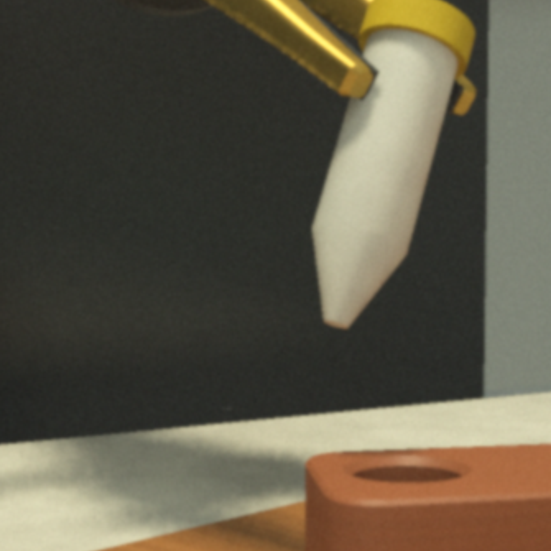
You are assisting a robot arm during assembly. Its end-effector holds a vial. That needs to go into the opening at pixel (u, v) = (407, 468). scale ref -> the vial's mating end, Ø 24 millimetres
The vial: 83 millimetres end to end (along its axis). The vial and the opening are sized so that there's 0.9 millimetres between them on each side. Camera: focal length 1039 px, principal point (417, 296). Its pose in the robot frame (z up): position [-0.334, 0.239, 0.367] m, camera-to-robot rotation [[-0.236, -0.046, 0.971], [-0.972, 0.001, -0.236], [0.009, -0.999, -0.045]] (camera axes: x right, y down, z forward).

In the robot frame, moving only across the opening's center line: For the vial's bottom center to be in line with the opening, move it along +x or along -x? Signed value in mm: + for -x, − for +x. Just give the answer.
+17
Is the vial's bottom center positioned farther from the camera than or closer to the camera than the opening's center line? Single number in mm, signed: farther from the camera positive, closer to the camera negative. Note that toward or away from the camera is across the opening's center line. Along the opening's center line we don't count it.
+14
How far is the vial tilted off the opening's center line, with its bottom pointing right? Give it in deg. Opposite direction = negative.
-15
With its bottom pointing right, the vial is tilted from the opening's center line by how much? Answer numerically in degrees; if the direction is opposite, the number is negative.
-15
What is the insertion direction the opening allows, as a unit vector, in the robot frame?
[0.00, 0.00, -1.00]
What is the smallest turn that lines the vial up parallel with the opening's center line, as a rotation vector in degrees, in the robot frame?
[-17, -12, 0]
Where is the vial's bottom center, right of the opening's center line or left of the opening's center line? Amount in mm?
Left, 17 mm
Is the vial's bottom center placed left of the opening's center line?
Yes
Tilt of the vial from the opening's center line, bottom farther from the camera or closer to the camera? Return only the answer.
Closer
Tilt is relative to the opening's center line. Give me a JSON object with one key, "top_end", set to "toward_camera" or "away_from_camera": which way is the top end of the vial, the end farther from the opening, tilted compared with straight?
{"top_end": "away_from_camera"}
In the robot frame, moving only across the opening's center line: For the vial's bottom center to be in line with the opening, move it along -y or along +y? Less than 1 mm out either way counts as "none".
-y
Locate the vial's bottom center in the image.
(336, 324)
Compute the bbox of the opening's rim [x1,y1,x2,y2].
[351, 457, 462, 480]
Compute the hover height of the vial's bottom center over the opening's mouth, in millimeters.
32 mm
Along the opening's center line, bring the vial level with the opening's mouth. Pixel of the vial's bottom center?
(335, 456)
